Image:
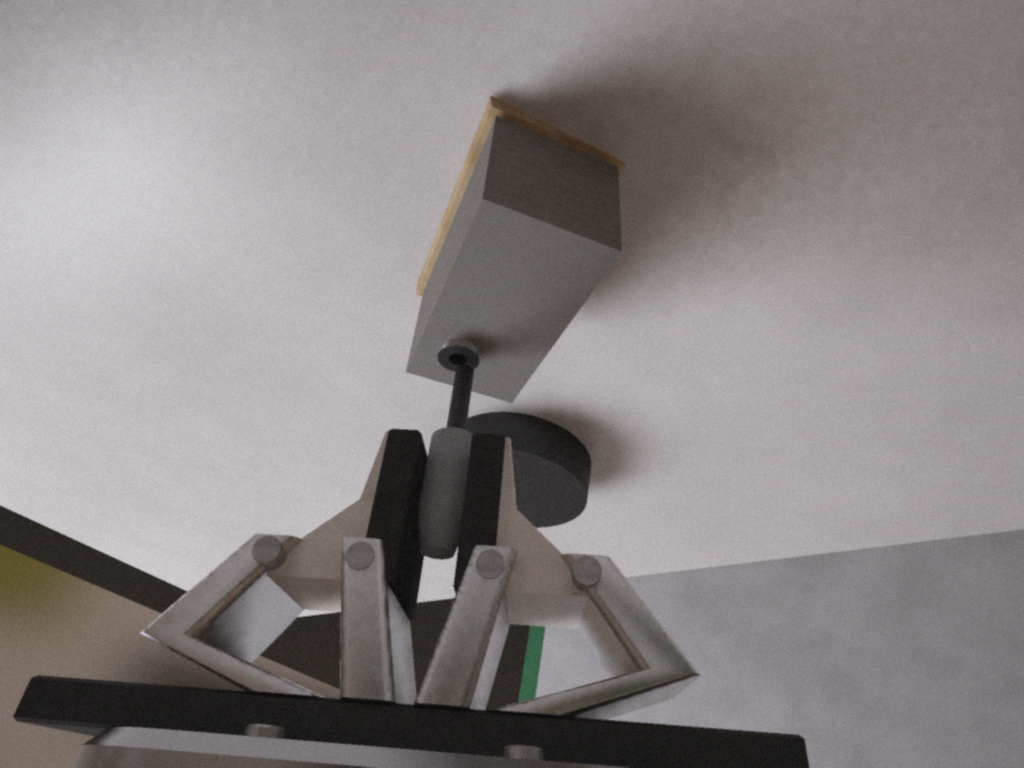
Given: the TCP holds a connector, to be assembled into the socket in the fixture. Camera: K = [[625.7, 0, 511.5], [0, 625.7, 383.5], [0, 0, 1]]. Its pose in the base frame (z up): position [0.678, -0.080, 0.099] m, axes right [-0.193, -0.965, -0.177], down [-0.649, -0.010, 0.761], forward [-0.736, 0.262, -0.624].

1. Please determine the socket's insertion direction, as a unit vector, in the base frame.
[0.06, 0.09, -0.99]
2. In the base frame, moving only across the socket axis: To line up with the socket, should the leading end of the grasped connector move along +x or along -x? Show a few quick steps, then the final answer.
Move right ≈ -1.7 mm, along [-0.35, -0.93, -0.11]
Move farther from the camera ≈ -1.0 mm, along [-0.93, 0.36, -0.03]
x: -1.7 × -0.35 + -1.0 × -0.93 = 1.5 mm
So: +x
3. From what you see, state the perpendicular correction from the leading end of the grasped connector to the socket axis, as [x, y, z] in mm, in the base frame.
[1.6, 1.2, 0.2]
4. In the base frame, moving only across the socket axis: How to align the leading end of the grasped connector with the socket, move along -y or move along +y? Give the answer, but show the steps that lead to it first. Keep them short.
Move right ≈ -1.7 mm, along [-0.35, -0.93, -0.11]
Move farther from the camera ≈ -1.0 mm, along [-0.93, 0.36, -0.03]
y: -1.7 × -0.93 + -1.0 × 0.36 = 1.2 mm
So: +y
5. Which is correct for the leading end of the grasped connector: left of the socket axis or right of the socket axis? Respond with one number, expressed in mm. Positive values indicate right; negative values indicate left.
1.7
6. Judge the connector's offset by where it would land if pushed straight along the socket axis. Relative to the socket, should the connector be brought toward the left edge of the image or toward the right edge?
It should be brought toward the left edge.
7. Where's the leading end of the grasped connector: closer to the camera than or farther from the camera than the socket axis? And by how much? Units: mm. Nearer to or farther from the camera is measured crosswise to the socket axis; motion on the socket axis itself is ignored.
Farther, 1.0 mm
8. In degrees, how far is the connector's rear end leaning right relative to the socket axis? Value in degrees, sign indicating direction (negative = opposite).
0
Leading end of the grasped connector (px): (465, 368)
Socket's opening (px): (458, 359)
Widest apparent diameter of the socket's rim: 20 px
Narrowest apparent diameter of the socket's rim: 12 px
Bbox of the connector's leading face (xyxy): [458, 364, 471, 372]
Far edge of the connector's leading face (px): (464, 372)
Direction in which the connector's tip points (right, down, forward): [0.07, -0.80, 0.60]
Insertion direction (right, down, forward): [0.07, -0.80, 0.60]
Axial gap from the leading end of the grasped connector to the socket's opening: 1.3 mm
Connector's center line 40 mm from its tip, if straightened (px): (438, 546)
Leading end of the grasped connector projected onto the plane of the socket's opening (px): (465, 363)
